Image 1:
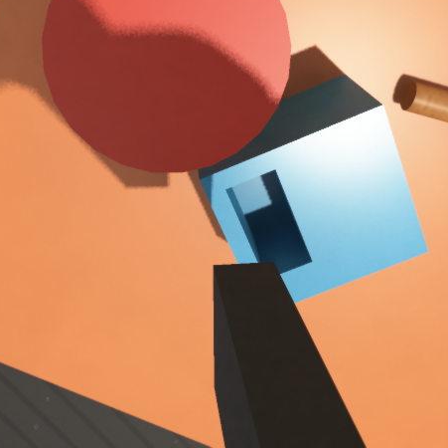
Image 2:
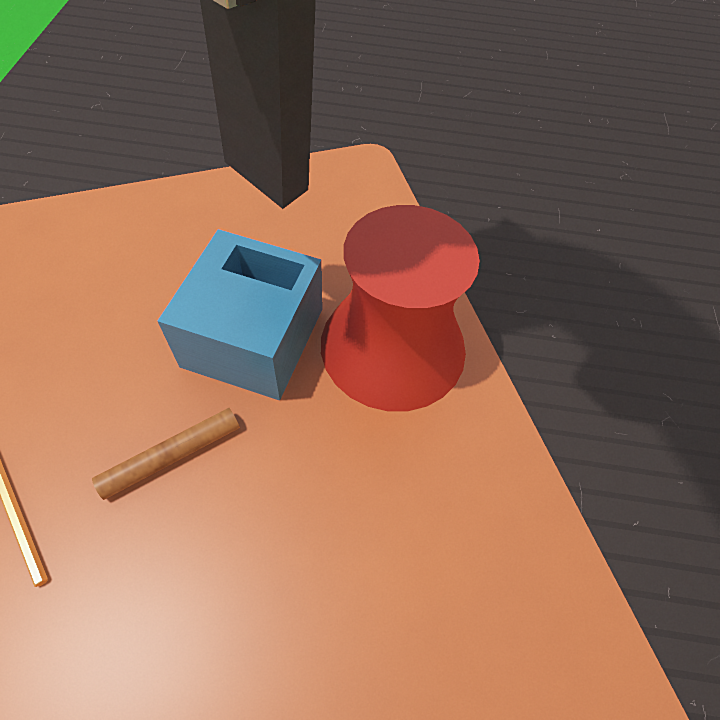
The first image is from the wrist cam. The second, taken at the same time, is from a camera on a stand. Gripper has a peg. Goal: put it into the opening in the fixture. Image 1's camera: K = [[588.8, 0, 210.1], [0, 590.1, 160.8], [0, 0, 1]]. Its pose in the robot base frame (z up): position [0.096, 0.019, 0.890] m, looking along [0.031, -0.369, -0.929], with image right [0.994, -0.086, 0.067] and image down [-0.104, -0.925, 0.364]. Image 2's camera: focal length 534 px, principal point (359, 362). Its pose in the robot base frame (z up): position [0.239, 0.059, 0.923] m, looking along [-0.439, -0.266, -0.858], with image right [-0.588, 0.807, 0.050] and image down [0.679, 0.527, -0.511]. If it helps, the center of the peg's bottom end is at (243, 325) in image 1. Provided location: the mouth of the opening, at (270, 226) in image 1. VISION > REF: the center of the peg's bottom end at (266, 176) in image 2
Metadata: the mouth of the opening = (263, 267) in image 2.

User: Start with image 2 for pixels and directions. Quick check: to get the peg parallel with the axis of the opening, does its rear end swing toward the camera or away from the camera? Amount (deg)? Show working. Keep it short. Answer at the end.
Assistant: Tip at (266, 176)
50 mm back along its center line: (260, 73)
If it were straight, that would be at (252, 63)
The difference has a component of 9.5 px toward the camera
At about 1.63 px/mm, that's 9.5 / 1.63 = 5.8 mm
Its rear end leans asin(5.8 / 50) = 7° that way, so its tip points away from the camera
Final answer: Away, 7°
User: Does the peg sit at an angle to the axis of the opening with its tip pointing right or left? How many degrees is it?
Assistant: Left, 2°
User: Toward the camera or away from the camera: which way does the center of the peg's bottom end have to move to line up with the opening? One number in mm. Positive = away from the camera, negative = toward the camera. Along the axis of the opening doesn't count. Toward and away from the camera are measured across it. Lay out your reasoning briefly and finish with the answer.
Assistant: Image 2: tip at (266, 176), opening at (263, 267)
Image 1: tip at (243, 325), opening at (270, 226)
Let g be the gap along the axis, d the offset away from image 2's camera, and s the offset to the right in image 2
s ≈ 7.3 mm
In image 2 it looks 38.7 mm out along the axis: 0.66 g + 0.75 d - 0.02 s = 38.7
In image 1 it looks -15.3 mm across the axis (right is positive): -0.84 d - 0.54 s = -15.3
Solving: g = 43.5 mm, d = 13.5 mm
Final answer: -13.5
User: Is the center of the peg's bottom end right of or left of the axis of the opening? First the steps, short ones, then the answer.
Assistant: Tip at (266, 176), opening at (263, 267)
Gap along the axis ≈ 43.6 mm
Pushed straight in, it lands at (275, 245)
Its miss has a component of 14.8 px right
Scale that way ≈ 2.01 px/mm
Offset = 14.8 / 2.01 = 7.4 mm
Final answer: Right
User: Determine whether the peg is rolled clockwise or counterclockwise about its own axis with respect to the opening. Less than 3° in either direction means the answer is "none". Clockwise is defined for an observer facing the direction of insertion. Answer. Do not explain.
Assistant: Clockwise
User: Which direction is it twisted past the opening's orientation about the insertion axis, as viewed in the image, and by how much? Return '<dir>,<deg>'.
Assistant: clockwise,22
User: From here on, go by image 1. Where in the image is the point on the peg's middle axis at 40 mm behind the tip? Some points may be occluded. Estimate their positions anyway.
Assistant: (274, 430)
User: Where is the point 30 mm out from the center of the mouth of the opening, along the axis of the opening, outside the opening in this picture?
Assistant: (287, 276)
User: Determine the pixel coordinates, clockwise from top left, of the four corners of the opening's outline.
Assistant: (225, 189), (275, 169), (312, 261), (265, 279)
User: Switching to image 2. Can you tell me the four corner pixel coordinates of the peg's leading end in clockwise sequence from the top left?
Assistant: (224, 162), (251, 144), (308, 189), (282, 209)
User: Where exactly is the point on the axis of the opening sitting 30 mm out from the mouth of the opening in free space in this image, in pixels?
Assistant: (256, 222)
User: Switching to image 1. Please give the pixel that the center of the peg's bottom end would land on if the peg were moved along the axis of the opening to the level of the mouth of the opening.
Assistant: (227, 244)
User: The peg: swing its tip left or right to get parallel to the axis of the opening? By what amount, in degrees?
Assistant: Right, 4°
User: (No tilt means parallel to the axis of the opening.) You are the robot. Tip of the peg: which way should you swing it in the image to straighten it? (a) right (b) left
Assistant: a
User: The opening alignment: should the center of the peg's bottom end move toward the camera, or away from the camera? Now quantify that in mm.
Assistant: Toward, 2.4 mm
